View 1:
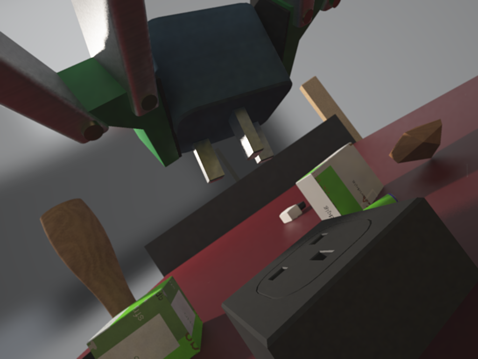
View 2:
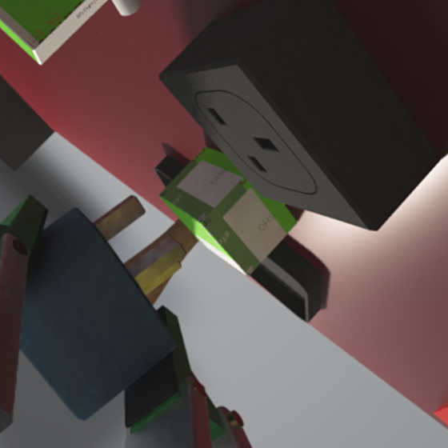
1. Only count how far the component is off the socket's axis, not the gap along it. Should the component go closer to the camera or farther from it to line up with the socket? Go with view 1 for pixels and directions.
Farther
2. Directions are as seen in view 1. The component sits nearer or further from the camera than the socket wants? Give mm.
Nearer, 3.1 mm.
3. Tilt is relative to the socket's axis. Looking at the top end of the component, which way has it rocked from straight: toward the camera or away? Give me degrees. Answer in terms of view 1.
Away from the camera, 3.5°
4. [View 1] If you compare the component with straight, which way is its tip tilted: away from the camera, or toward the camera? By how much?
Toward the camera, 3.5 degrees
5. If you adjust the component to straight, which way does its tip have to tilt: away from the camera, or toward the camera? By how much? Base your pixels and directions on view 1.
Away from the camera, 3.5 degrees
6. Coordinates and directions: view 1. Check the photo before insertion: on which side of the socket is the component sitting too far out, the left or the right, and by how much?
The right, 1.3 mm
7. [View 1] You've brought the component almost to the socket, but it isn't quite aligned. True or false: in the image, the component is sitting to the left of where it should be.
False
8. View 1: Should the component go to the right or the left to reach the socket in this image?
The left
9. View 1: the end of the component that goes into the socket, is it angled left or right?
left
